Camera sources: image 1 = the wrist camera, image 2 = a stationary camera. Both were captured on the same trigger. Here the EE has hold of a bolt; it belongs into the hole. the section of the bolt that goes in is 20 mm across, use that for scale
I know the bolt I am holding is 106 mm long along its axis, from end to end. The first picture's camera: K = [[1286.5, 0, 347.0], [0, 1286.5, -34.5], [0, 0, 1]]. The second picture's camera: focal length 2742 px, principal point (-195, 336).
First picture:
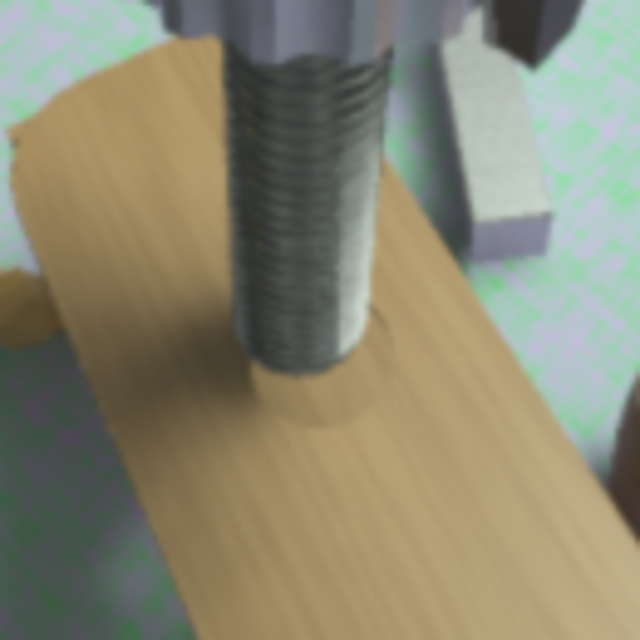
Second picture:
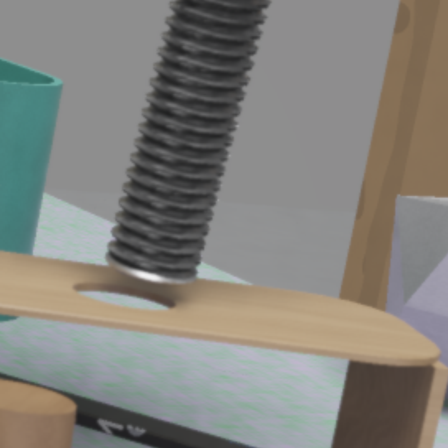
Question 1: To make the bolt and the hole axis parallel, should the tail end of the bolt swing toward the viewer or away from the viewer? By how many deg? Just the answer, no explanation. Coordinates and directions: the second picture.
6° away

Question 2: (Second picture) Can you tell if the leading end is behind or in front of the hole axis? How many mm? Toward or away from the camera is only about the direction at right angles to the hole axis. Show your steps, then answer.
The second picture: leading end at (149, 270), hole at (124, 296)
The first picture: leading end at (298, 318), hole at (321, 356)
Let g be the gap along the axis, d the offset away from the second picture's camera, and s the offset to the right in the second picture
s ≈ 4.1 mm
In the second picture it looks 6.1 mm out along the axis: 0.98 g + 0.18 d = 6.1
In the first picture it looks -2.6 mm across the axis (right is positive): -1.0 d - 0.08 s = -2.6
Solving: g = 5.8 mm, d = 2.3 mm
Answer: 2.3 mm behind

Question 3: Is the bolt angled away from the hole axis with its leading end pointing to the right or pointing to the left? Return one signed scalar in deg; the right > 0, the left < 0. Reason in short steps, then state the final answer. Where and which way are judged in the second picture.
Leading end at (149, 270)
50 mm back along its center line: (211, 36)
If it were straight, that would be at (195, 29)
The difference has a component of 16.7 px to the right
At about 5.04 px/mm, that's 16.7 / 5.04 = 3.3 mm
Its tail end leans asin(3.3 / 50) = 4° that way, so its leading end points to the left
Answer: -4

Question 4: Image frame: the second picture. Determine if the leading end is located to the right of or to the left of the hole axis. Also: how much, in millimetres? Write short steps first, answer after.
Leading end at (149, 270), hole at (124, 296)
Gap along the axis ≈ 5.8 mm
Pushed straight in, it lands at (144, 297)
Its miss has a component of 20.3 px to the right
Scale that way ≈ 4.91 px/mm
Offset = 20.3 / 4.91 = 4.1 mm
Answer: 4.1 mm right
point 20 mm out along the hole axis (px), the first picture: (313, 299)
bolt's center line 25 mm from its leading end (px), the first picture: (301, 226)
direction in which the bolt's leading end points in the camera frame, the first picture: [-0.04, 0.69, 0.72]
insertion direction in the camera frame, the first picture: [0.04, 0.62, 0.78]
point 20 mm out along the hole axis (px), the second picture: (142, 200)
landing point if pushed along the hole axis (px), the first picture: (301, 333)

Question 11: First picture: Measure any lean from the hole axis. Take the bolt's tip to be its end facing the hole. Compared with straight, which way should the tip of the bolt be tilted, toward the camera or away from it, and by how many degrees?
Away from the camera, 4°

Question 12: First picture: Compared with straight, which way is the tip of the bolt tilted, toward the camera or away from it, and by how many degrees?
Toward the camera, 4°

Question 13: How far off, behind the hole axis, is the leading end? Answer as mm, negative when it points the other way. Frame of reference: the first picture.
4.0

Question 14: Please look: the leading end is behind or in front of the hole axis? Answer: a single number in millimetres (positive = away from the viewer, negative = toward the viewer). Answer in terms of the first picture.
4.0
